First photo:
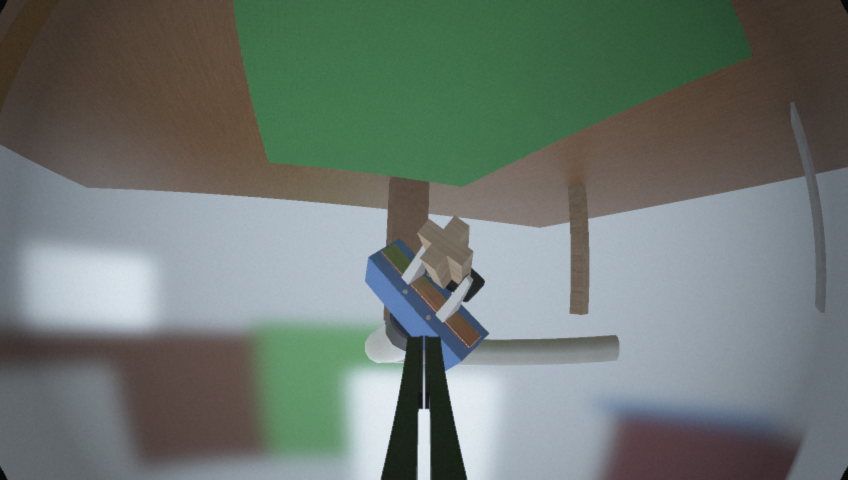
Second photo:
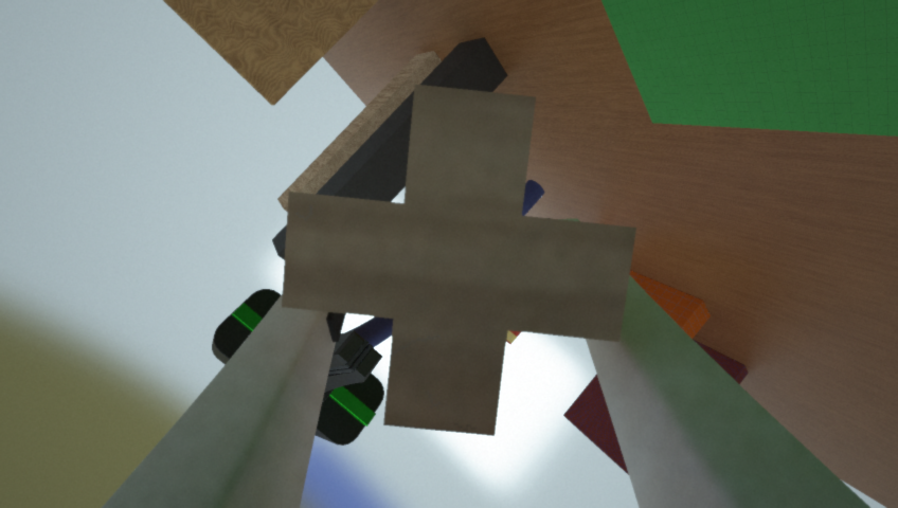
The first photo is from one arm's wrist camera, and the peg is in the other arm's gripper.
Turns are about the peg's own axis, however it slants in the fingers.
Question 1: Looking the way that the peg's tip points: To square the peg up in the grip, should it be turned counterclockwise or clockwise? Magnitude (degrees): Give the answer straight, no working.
Counterclockwise, 9°

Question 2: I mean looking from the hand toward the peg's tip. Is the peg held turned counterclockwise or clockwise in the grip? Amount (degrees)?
Clockwise, 9°

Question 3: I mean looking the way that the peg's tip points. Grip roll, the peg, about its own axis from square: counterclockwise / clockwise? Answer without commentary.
Clockwise

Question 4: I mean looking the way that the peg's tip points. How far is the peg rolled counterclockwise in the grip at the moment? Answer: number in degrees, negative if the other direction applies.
-9
